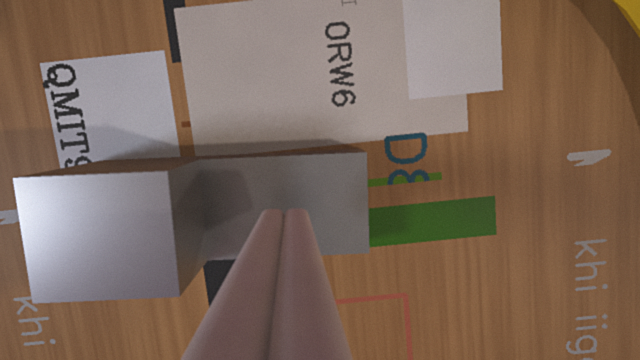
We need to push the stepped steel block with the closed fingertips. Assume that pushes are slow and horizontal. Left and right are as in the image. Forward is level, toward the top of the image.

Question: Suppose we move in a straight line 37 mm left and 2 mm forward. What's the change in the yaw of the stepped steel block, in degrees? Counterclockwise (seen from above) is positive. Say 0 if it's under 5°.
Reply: 0
